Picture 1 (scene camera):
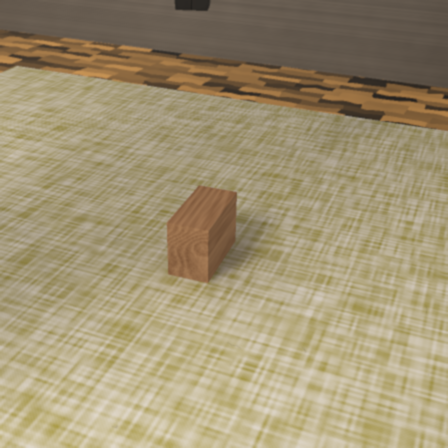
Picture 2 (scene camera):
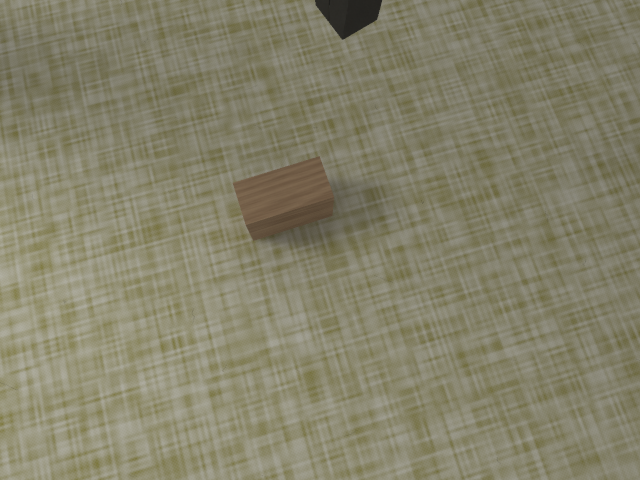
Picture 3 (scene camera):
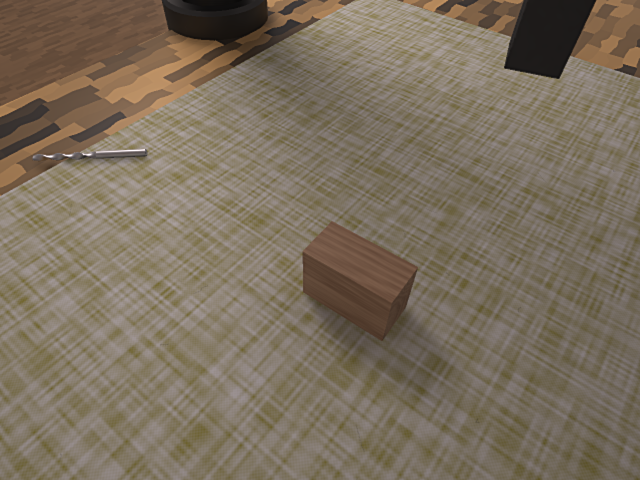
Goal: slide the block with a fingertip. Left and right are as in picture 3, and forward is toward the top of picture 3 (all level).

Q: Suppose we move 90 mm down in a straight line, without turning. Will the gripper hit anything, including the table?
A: No
